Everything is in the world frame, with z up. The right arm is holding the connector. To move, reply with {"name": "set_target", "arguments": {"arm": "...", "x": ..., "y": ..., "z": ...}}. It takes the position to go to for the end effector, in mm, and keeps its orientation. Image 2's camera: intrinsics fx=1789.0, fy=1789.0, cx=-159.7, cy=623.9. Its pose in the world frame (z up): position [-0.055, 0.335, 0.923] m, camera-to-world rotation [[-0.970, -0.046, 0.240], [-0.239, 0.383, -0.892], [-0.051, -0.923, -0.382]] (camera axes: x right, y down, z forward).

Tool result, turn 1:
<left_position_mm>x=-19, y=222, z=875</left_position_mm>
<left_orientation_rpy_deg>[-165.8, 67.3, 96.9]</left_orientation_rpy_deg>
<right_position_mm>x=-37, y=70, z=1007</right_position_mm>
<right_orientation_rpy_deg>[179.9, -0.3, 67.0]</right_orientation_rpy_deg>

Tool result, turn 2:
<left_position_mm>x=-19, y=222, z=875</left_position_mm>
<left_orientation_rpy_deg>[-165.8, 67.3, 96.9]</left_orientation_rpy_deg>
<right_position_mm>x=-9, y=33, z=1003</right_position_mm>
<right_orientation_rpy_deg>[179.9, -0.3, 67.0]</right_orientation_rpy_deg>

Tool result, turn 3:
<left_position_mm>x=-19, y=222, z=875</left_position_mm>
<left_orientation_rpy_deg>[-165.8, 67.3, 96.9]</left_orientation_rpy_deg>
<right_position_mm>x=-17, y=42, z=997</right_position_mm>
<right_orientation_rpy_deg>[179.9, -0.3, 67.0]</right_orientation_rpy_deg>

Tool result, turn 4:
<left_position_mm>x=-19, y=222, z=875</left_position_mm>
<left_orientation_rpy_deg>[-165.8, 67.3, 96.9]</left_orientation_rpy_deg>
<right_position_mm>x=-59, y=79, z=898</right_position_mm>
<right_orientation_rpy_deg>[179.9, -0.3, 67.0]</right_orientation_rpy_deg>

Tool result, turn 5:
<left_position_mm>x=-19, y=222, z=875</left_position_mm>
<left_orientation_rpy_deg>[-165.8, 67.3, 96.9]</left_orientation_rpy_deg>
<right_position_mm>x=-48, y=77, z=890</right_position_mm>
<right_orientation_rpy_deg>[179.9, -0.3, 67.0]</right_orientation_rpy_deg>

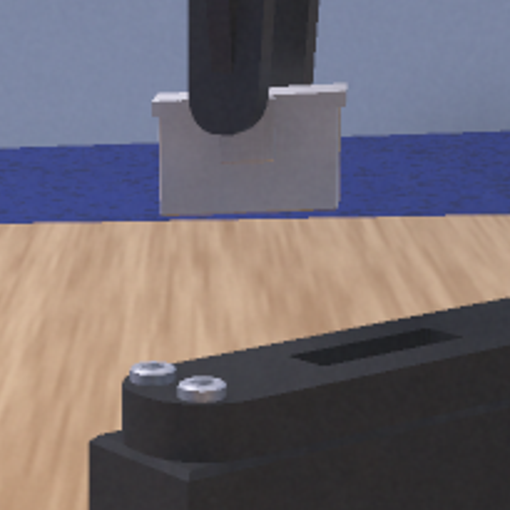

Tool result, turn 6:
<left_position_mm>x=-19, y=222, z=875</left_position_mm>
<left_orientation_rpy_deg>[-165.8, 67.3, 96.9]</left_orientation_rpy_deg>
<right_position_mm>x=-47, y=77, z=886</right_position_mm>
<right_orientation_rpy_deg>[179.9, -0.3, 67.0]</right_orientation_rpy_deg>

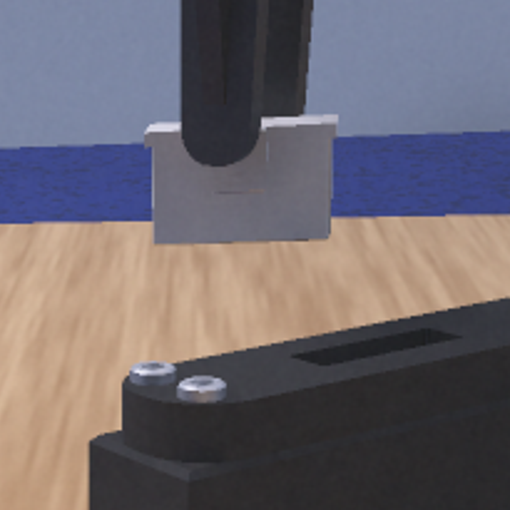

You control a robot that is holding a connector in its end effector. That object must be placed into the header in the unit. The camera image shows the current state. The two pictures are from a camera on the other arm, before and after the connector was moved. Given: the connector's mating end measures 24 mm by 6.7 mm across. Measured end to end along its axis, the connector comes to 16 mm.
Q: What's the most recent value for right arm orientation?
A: [179.9, -0.3, 67.0]
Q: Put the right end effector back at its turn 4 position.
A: {"name": "set_target", "arguments": {"arm": "right", "x": -59, "y": 79, "z": 898}}
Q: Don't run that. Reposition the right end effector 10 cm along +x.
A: {"name": "set_target", "arguments": {"arm": "right", "x": 53, "y": 77, "z": 886}}
